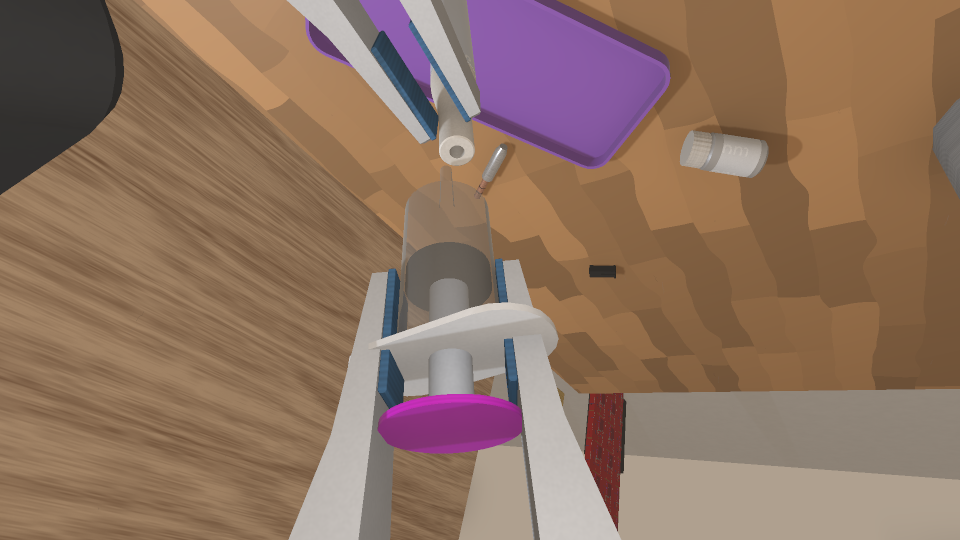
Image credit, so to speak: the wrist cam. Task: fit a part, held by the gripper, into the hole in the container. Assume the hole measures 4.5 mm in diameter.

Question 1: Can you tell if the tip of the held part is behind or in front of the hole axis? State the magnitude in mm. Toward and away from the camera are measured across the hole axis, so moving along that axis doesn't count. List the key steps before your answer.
Tip at [446, 169], hole at [457, 151]
Gap along the axis ≈ 1.2 mm
Pushed straight in, it lands at [446, 167]
Its miss has a component of 15.2 px away from the viewer
Scale that way ≈ 2.76 px/mm
Offset = 15.2 / 2.76 = 5.5 mm
=> Behind, 5.5 mm
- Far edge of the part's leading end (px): [446, 174]
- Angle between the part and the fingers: 0°
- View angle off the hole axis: 35°
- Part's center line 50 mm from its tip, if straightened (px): [449, 305]
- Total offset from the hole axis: 6.5 mm
